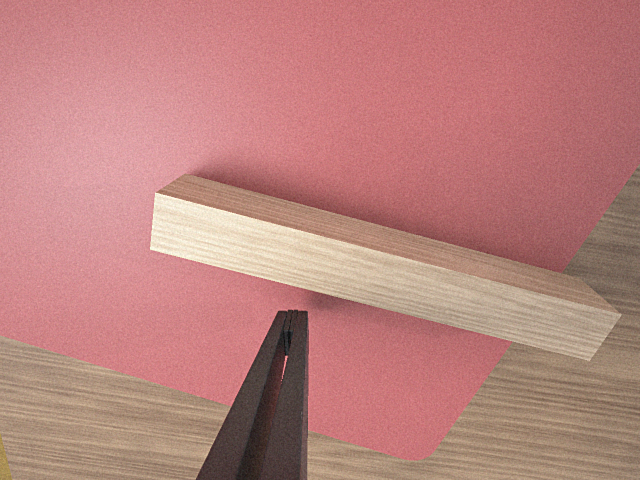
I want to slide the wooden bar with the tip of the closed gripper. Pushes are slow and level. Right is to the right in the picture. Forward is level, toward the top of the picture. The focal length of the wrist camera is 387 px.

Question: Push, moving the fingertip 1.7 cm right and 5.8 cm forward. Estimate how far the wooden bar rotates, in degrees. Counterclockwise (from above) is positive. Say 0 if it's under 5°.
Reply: -25
